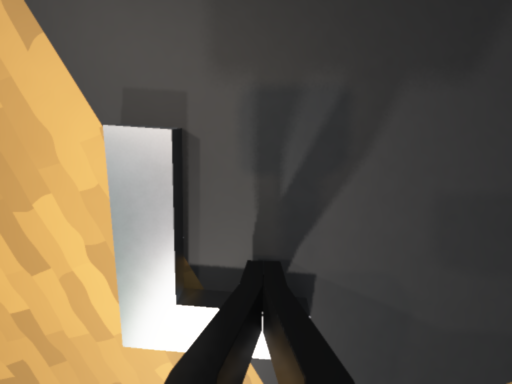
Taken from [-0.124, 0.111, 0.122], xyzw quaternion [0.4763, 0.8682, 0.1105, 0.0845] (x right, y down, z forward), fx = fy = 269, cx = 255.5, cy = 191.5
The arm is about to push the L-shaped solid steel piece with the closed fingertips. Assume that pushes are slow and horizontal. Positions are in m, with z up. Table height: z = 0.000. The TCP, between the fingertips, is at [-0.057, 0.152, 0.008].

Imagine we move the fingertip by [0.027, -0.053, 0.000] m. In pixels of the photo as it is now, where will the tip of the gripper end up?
[142, 269]

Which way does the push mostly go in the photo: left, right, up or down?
left

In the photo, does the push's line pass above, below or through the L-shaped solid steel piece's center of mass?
Through it

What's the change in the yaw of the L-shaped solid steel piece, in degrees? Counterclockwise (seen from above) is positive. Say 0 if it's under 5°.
0

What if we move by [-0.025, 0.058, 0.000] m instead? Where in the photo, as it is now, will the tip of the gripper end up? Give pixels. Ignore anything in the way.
[391, 302]

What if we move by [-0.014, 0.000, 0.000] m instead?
[279, 260]

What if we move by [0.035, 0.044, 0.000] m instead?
[296, 368]
